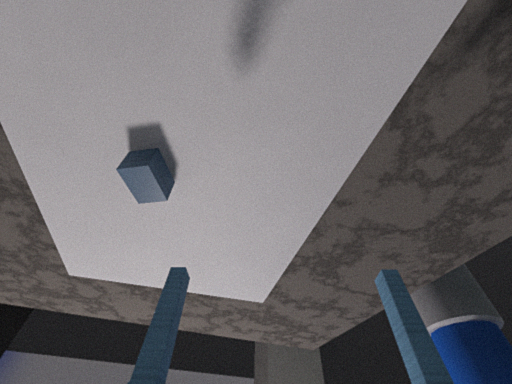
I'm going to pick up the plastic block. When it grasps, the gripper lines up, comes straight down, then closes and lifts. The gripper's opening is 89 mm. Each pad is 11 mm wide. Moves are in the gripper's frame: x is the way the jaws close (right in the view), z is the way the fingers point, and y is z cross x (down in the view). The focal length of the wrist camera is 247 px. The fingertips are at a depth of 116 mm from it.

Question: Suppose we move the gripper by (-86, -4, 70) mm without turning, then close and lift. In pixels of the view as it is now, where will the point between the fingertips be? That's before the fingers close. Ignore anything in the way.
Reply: (149, 175)

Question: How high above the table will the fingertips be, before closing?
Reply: 9 mm

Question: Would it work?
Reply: Yes.

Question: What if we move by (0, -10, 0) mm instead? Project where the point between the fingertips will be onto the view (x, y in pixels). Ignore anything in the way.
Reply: (283, 262)

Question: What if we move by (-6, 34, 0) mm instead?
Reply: (267, 305)

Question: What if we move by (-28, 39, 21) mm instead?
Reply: (232, 274)

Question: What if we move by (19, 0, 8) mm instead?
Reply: (319, 259)
